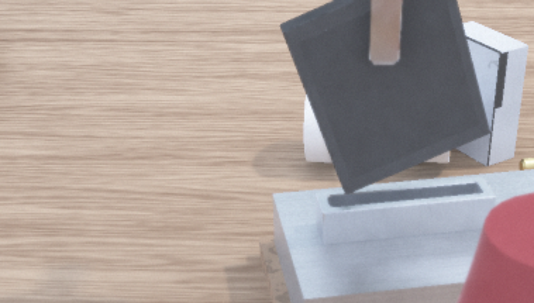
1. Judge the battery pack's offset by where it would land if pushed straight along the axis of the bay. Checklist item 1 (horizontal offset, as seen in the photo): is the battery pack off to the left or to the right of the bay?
Right

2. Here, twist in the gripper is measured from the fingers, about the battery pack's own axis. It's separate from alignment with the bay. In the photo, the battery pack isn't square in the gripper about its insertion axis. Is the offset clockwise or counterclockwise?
Counterclockwise

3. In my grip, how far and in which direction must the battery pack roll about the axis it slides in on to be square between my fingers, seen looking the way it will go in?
15° clockwise

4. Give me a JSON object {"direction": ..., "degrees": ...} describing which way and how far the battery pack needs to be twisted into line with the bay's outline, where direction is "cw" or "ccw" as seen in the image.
{"direction": "cw", "degrees": 2}

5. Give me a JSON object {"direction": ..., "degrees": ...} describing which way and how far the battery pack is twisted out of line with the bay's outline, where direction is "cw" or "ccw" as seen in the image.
{"direction": "ccw", "degrees": 2}

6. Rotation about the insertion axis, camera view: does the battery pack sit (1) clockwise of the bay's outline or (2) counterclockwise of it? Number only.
2

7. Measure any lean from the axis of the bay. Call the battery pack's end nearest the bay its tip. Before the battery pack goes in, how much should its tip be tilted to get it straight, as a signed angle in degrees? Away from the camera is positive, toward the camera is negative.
-8°

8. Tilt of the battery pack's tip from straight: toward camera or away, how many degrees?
Away, 8°

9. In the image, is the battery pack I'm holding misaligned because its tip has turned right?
Yes

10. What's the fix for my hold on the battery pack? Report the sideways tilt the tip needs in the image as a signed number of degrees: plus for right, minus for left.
-18°

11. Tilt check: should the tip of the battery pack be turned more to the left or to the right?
left
